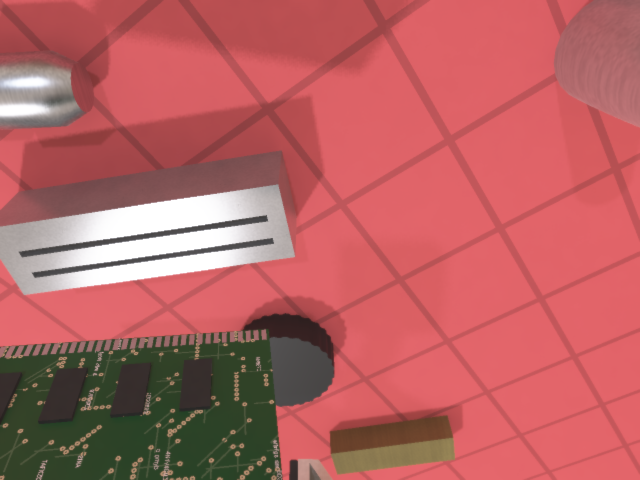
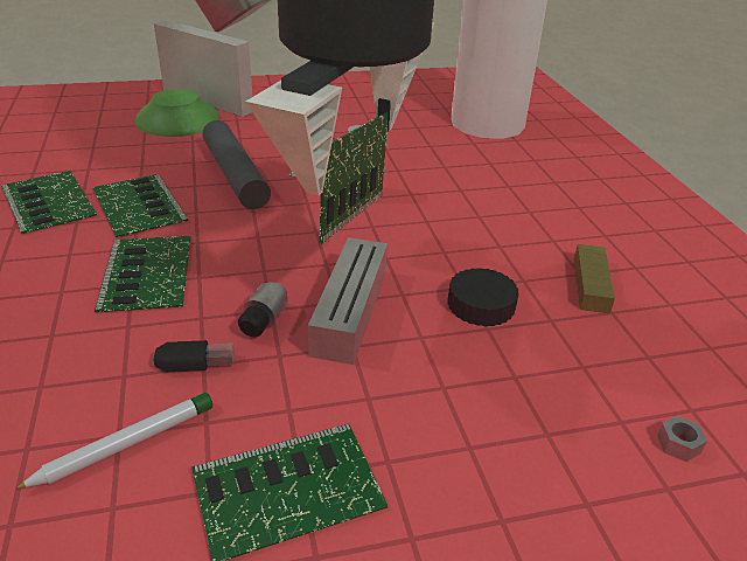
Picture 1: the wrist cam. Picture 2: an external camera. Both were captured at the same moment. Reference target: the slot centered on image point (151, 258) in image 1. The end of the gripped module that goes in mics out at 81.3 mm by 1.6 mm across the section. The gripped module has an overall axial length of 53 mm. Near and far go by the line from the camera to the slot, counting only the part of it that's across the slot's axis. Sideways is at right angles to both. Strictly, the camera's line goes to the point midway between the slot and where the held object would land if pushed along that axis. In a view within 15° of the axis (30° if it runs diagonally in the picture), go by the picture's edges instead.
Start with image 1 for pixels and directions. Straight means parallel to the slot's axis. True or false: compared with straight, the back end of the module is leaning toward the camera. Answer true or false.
true
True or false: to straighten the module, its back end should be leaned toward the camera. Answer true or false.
false
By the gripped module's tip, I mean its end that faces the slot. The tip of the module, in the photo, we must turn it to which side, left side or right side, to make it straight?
right
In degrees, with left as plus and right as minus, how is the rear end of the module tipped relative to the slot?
-6°
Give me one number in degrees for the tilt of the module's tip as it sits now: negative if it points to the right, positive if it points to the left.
+6°
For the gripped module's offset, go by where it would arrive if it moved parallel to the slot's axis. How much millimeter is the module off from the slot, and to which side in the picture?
2.3 mm to the left
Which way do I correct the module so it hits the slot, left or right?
right
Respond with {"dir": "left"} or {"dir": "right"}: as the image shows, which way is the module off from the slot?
{"dir": "left"}
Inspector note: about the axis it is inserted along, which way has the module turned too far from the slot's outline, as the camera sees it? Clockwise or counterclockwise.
clockwise
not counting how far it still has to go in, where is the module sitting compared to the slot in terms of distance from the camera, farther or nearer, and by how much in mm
nearer, 6.4 mm
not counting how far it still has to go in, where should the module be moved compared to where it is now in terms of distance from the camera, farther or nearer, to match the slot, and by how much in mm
farther, 6.4 mm
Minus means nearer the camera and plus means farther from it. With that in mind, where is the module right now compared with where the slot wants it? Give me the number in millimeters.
-6.4 mm
